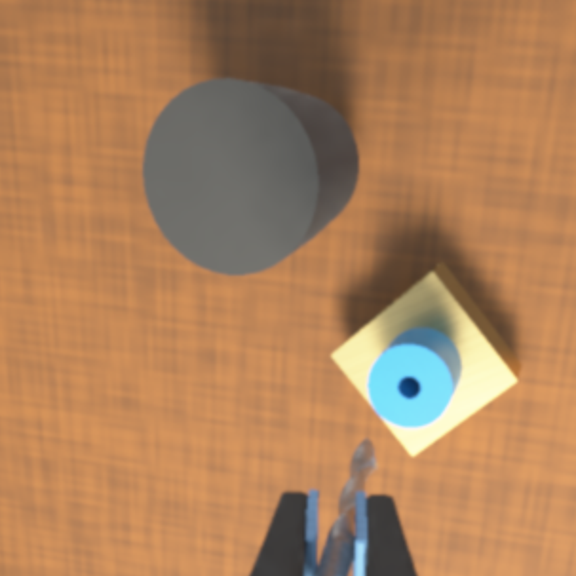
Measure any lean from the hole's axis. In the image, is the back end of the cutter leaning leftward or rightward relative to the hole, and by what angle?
Rightward, 4°
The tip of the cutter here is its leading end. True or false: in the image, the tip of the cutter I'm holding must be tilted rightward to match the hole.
True
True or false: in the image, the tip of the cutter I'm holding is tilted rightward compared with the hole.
False
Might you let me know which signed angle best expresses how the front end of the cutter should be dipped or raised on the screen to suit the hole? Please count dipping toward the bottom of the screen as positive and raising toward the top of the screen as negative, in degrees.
+10°
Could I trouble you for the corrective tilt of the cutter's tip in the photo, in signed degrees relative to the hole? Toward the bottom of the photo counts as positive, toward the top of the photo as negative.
+10°
